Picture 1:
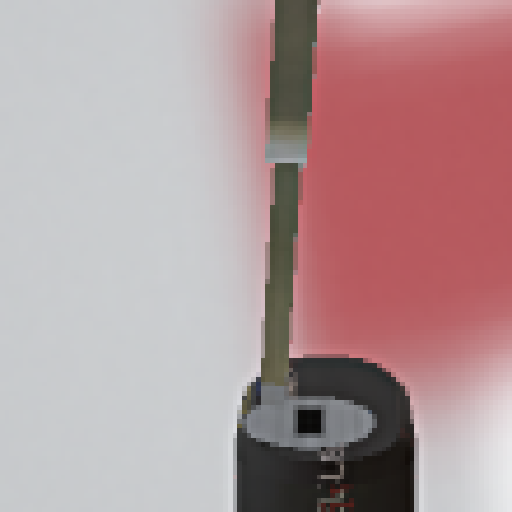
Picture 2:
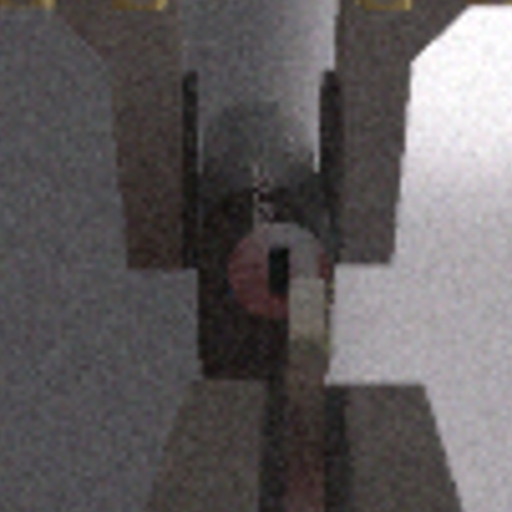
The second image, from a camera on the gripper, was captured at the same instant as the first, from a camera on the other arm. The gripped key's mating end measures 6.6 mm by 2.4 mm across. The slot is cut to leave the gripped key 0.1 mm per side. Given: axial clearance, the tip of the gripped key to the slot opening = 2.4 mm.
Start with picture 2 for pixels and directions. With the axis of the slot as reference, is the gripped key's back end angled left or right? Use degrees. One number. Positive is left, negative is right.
4
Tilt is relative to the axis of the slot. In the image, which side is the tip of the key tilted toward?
Right
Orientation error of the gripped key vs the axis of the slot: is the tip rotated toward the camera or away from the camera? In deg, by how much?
away, 1 degree
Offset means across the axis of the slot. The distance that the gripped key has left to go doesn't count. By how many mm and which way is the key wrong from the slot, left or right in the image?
3.5 mm right
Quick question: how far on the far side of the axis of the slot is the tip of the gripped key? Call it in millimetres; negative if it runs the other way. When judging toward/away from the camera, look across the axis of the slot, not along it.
-0.5
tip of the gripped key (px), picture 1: (272, 402)
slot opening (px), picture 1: (309, 421)
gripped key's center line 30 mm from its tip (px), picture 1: (293, 85)
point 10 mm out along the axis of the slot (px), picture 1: (308, 322)
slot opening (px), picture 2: (278, 270)
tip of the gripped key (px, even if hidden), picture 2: (307, 270)
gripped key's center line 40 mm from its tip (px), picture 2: (305, 430)
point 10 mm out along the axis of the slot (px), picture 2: (282, 303)
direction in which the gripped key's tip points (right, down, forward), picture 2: [-0.03, -0.23, 0.97]
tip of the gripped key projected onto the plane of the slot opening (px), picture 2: (306, 263)
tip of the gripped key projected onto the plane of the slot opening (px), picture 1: (273, 425)
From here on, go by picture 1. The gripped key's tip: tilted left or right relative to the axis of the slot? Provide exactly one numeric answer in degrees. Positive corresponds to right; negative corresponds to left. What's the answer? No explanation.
-4
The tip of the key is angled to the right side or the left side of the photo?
It is angled to the left side.
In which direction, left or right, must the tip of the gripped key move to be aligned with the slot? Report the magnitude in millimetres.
right, 3.4 mm
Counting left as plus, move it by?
-3.4 mm
